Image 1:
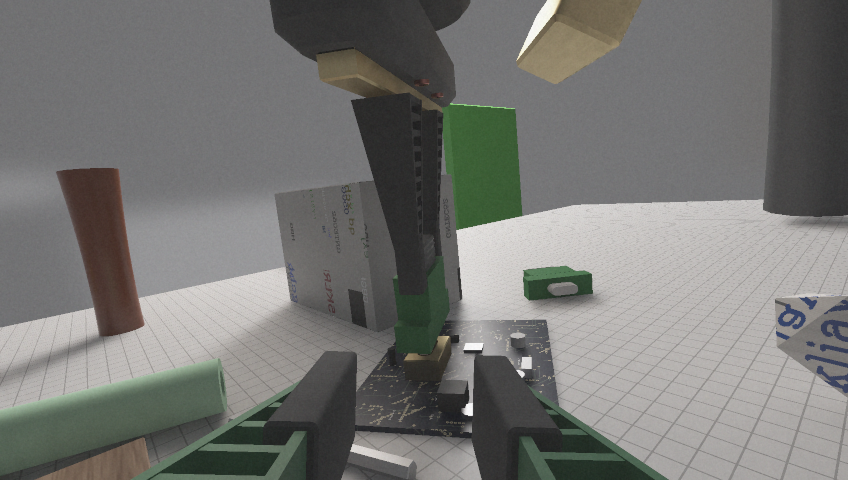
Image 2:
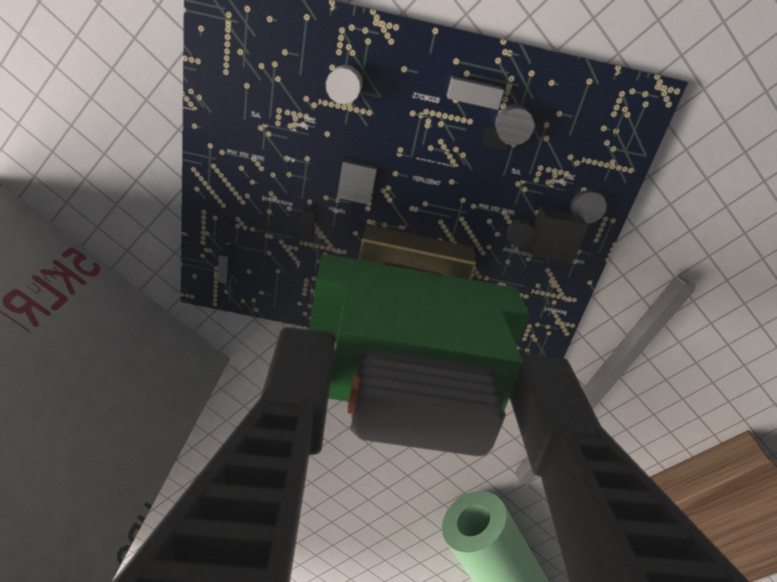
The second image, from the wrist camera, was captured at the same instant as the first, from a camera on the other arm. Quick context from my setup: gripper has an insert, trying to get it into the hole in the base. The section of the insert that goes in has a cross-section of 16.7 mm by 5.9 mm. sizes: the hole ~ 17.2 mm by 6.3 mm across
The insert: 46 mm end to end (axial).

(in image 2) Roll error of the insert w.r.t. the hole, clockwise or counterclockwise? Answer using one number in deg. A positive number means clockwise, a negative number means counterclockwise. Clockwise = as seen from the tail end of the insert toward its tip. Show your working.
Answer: Across its tip, its midline runs from [378, 275] to [446, 287]
Matched to the hole, that would run from [378, 275] to [446, 287]
So it's rolled about 0°
So: 0

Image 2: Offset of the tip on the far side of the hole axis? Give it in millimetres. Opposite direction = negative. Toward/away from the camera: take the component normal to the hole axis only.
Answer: 0.0

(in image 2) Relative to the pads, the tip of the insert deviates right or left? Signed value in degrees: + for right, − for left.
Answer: 0

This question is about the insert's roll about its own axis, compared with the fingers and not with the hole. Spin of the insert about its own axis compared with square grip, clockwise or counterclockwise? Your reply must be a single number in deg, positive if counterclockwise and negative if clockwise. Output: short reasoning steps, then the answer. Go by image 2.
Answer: Across its tip, its midline runs from [378, 275] to [446, 287]
Square in the fingers, that would run from [377, 277] to [447, 285]
So it's rolled about 3° clockwise
So: -3

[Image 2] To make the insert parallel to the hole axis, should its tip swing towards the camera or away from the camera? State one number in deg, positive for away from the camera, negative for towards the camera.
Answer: -1
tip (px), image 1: [427, 345]
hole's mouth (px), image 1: [428, 347]
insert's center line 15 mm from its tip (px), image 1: [424, 312]
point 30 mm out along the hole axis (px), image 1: [421, 278]
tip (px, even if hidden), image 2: [412, 281]
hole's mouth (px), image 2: [412, 280]
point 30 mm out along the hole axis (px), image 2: [407, 360]
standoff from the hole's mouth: 0.8 mm
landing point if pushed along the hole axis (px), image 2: [412, 279]
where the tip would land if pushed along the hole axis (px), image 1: [428, 347]
